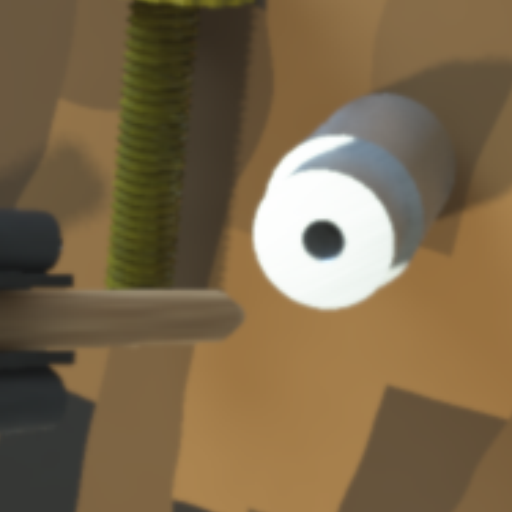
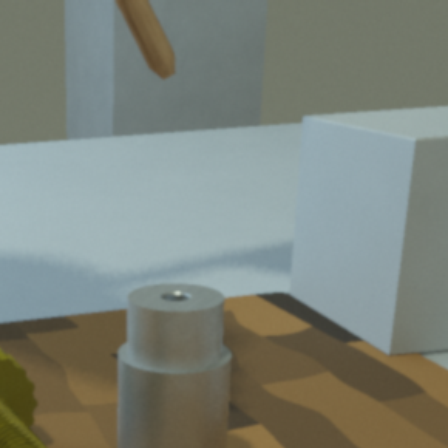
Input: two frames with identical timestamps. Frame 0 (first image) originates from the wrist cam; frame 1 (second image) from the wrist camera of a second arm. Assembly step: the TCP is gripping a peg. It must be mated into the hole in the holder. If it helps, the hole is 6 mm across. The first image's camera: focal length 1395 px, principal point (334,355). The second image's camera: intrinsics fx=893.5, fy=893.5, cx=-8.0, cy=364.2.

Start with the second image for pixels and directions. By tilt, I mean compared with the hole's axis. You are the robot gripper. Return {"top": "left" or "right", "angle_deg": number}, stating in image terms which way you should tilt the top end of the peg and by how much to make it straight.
{"top": "right", "angle_deg": 28}

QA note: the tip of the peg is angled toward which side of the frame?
Right

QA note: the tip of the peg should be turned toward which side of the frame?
Left

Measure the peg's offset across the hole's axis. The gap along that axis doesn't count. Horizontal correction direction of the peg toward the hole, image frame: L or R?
R

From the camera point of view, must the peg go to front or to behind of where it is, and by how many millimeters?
To front, 4.4 mm
